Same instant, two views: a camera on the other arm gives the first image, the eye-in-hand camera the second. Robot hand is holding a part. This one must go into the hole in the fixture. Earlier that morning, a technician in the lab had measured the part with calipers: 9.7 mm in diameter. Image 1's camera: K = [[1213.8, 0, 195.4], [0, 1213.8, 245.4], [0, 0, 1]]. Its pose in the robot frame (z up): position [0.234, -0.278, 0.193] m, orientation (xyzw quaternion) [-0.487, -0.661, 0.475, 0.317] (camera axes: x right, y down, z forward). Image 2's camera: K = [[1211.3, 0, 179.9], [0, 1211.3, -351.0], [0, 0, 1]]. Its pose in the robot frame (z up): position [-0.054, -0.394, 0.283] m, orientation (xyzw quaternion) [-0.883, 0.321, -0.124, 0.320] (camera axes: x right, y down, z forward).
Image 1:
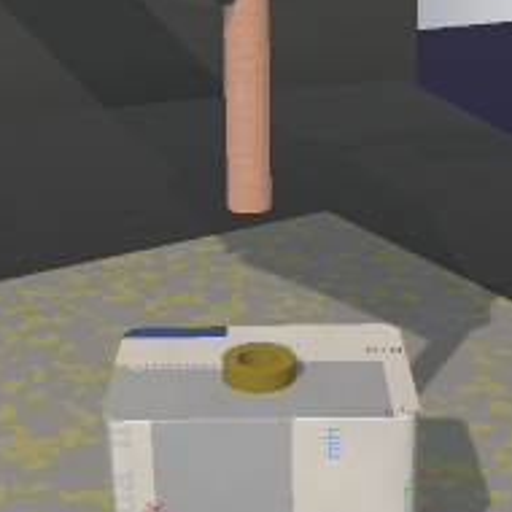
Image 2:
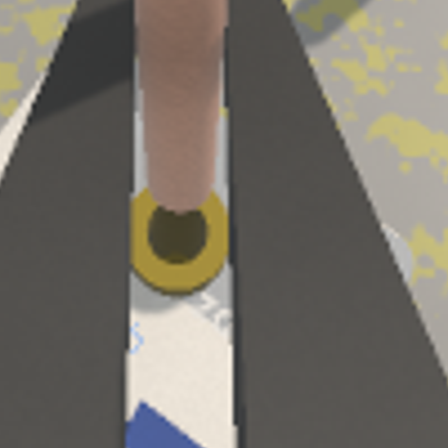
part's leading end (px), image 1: (249, 206)
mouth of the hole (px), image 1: (258, 357)
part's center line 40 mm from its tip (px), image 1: (246, 31)
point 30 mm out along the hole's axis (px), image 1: (255, 239)
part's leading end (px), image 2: (180, 176)
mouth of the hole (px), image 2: (177, 231)
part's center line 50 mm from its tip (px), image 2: (180, 34)
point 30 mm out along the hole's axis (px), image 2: (179, 174)
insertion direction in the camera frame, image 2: [-0.01, 0.64, 0.77]
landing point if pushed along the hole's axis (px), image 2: (177, 246)
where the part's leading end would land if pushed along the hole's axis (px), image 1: (253, 354)

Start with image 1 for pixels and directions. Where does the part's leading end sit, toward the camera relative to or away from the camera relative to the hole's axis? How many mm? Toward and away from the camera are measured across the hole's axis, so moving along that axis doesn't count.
away, 2.0 mm

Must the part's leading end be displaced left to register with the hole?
no

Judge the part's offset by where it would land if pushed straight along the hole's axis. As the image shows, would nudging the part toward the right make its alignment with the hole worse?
No

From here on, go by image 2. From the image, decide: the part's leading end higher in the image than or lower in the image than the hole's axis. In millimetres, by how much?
lower, 2.3 mm

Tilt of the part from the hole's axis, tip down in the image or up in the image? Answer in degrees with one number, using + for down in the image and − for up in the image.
0
